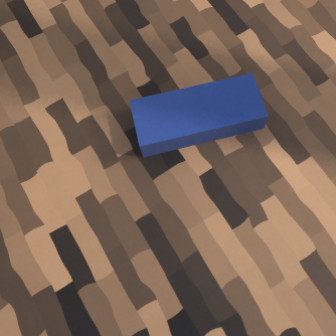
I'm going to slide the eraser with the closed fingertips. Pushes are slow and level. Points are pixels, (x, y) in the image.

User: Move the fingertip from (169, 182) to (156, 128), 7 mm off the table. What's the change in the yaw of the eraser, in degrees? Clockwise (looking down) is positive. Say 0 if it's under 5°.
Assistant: 23
